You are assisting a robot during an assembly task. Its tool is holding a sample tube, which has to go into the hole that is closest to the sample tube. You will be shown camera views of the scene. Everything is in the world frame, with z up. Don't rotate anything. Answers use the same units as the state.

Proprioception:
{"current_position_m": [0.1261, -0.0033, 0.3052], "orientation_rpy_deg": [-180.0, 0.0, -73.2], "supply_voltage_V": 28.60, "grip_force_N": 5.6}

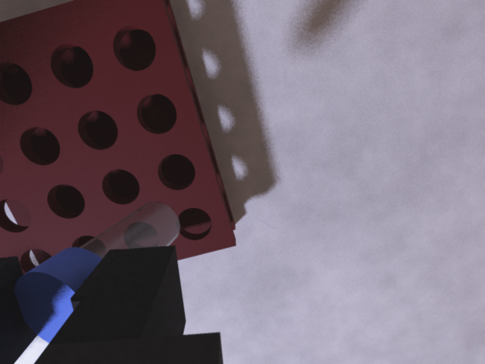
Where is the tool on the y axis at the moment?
-0.0033
